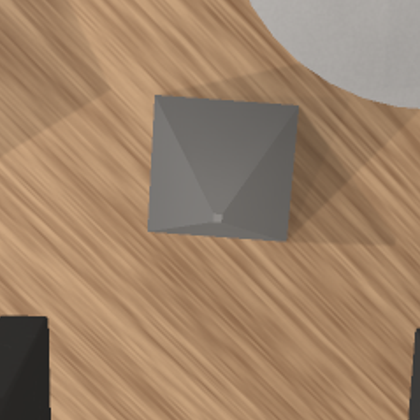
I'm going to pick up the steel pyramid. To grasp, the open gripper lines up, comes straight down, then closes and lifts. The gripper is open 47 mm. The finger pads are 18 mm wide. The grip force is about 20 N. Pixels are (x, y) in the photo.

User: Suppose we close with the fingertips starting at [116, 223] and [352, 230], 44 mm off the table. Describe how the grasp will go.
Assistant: The fingers miss it, and close on air.
